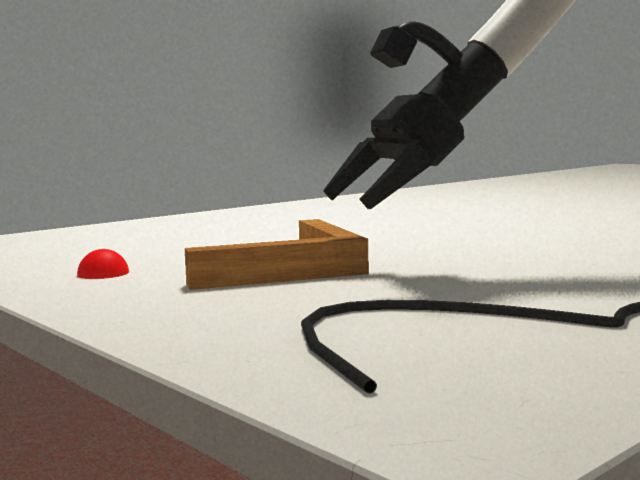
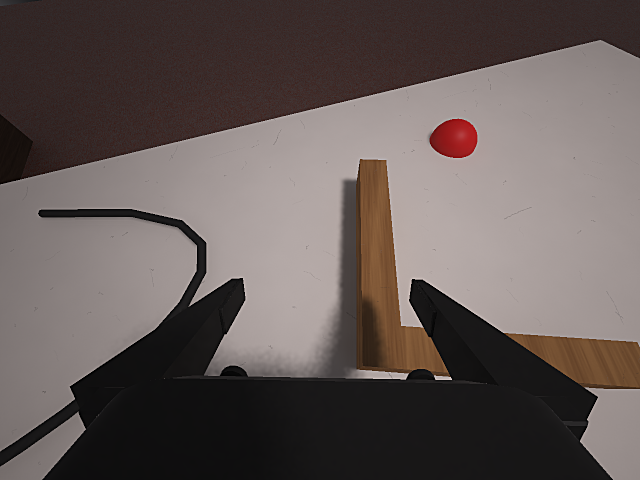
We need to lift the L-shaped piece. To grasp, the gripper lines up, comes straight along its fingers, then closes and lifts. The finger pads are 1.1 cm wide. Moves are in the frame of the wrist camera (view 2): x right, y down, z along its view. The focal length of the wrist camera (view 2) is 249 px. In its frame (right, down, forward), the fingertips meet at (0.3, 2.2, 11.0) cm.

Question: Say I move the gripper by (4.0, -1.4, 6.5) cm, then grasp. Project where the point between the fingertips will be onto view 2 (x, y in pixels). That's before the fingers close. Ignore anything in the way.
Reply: (381, 250)

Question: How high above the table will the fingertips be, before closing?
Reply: 1.6 cm

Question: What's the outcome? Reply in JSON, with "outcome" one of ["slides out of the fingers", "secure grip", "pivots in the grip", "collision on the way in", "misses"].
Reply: {"outcome": "secure grip"}

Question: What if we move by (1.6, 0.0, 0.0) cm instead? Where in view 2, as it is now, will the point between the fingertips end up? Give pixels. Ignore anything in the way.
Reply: (362, 289)

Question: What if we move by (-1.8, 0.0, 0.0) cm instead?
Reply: (286, 289)
